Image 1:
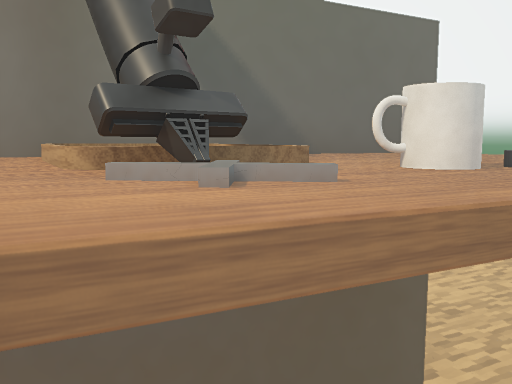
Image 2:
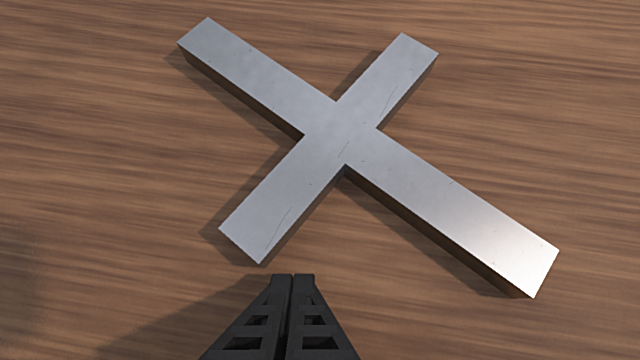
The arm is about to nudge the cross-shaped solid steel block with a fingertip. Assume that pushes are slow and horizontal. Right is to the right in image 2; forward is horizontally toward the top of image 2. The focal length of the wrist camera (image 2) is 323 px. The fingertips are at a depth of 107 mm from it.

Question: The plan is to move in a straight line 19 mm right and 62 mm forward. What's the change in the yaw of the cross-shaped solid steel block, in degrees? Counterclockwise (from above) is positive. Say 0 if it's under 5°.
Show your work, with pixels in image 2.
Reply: The push goes from [294, 293] to [346, 129].
In image 2, it goes mostly up.
The center of mass is at [339, 139].
The push's line passes through the center of mass.
Pushing up, through the center of mass, slides it with almost no turn.
Answer: 0
